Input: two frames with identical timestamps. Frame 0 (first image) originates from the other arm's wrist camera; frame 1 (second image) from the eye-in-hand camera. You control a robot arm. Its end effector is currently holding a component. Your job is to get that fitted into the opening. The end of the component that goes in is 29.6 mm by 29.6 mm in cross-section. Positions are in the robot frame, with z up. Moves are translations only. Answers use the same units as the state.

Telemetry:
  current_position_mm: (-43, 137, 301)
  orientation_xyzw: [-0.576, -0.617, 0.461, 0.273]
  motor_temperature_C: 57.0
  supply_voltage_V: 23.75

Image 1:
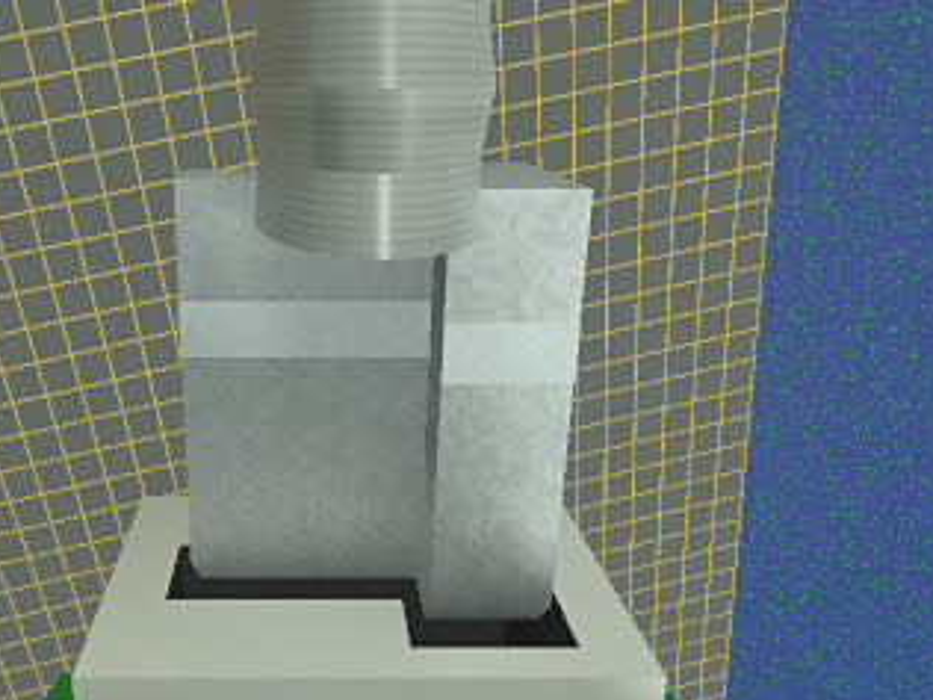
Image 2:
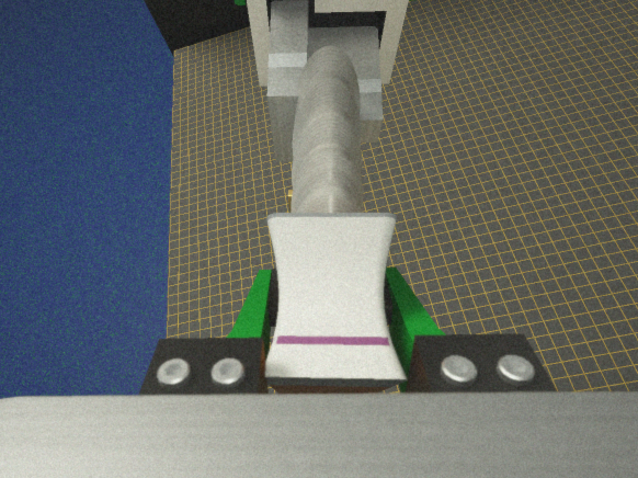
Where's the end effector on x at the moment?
-43
